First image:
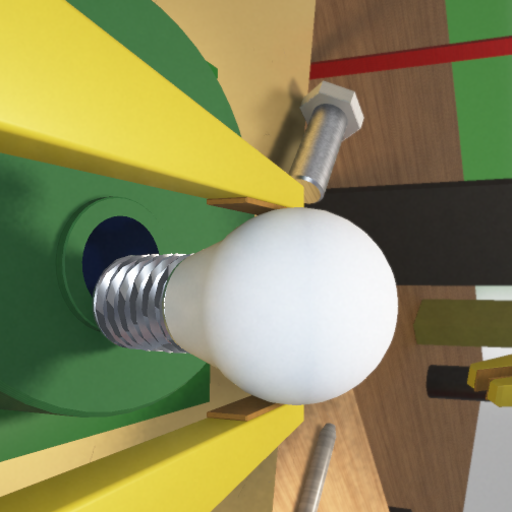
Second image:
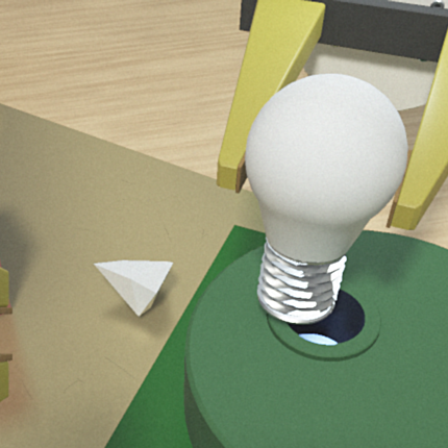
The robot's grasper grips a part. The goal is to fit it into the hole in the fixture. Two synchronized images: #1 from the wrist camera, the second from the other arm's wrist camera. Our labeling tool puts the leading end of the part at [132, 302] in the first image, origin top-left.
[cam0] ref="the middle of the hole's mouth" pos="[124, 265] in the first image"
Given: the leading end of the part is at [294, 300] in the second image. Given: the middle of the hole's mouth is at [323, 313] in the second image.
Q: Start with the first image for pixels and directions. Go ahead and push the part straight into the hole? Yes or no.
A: No. Swing the part's tail end 6.7° away from the camera, pivoting on its leading end. Move the part 10.1 mm up in the image. Then slide it straight in.
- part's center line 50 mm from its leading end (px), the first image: [284, 305]
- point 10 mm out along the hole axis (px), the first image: [154, 265]
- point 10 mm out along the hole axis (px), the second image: [328, 292]
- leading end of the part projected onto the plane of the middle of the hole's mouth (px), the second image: [293, 305]
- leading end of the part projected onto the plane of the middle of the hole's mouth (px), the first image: [125, 302]
